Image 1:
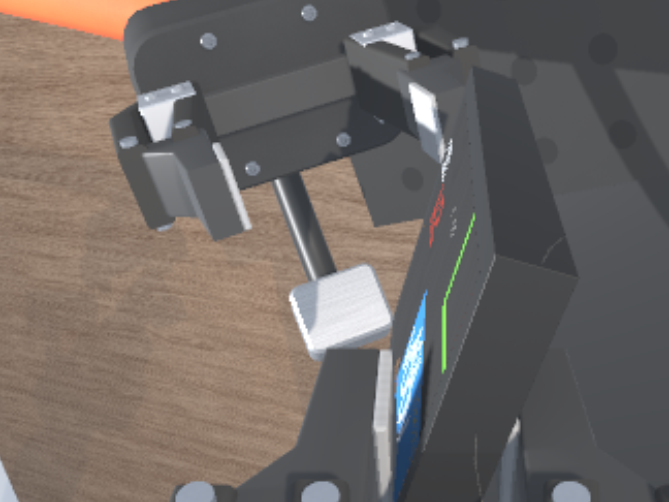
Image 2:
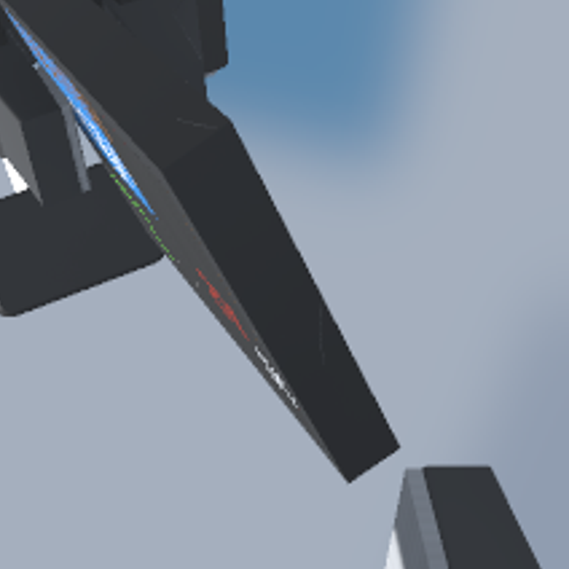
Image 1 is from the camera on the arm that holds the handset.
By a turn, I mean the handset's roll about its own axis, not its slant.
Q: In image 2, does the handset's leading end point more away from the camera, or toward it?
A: toward
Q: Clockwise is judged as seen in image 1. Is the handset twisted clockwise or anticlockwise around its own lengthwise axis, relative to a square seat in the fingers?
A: clockwise
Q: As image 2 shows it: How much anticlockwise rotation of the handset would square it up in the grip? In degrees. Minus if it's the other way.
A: -17
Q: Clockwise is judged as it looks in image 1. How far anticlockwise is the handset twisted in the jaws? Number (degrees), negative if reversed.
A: -17
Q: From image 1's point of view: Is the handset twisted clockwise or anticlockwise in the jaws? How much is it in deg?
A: 17 degrees clockwise
